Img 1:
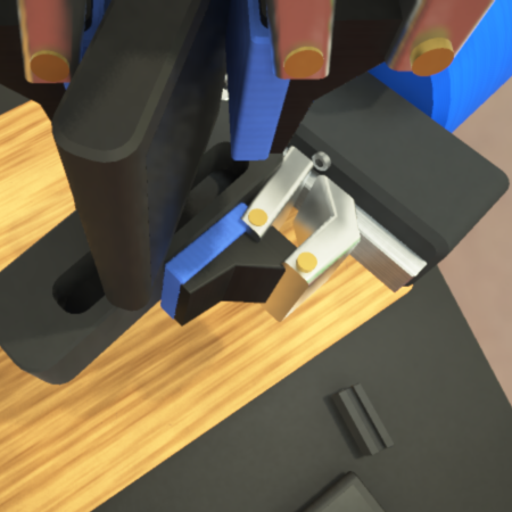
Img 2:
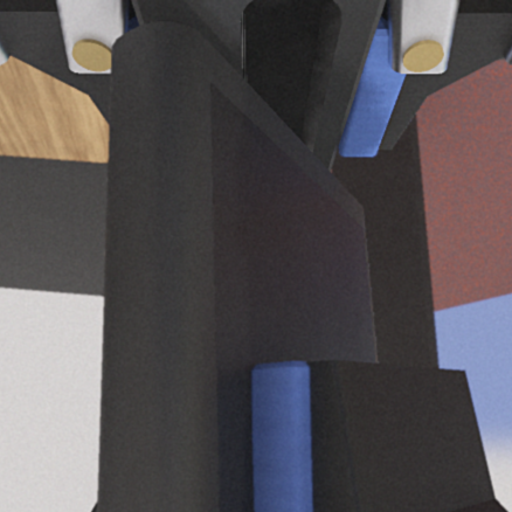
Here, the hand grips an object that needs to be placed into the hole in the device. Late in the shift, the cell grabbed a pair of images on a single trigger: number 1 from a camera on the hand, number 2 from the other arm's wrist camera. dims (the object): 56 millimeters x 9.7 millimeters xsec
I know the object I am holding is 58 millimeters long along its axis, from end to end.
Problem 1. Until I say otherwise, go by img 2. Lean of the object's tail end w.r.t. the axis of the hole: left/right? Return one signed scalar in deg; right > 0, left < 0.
2
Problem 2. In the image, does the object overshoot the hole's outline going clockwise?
No.
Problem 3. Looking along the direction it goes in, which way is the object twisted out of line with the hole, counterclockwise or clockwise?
It's twisted 28° counterclockwise out of line.
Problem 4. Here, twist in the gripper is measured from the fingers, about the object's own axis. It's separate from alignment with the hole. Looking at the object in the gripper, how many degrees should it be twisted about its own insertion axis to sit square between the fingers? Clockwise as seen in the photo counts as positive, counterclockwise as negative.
-19°
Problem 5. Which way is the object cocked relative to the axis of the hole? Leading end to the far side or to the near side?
Far side
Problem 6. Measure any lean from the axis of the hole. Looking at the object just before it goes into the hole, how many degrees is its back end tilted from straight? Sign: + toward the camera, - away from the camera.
+2°
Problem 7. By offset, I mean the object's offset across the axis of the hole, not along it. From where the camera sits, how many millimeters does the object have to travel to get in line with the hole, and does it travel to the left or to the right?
1 mm, to the right
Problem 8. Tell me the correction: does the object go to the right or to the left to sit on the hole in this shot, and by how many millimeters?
To the right, 1 millimeter
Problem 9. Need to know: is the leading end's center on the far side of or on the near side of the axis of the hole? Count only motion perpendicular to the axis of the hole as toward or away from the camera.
Near side
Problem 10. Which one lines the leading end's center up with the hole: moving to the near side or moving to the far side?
Far side
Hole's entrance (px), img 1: (154, 223)
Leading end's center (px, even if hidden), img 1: (166, 195)
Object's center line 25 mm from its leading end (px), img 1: (168, 127)
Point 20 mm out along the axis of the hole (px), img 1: (148, 178)
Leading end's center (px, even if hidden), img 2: (273, 150)
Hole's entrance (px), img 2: (281, 134)
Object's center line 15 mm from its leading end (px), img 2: (279, 256)
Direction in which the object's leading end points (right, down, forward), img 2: [-0.04, -0.97, 0.25]
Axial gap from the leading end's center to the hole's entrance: 5 mm
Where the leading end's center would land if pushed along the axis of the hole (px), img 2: (273, 116)
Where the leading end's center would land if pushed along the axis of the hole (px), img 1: (167, 205)
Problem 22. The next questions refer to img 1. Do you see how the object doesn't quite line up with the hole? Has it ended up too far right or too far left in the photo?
It's ended up too far right.
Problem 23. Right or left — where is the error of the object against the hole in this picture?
Right
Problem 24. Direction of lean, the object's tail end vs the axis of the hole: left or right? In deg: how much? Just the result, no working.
3 deg right
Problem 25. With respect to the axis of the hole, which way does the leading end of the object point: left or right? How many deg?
3 deg left
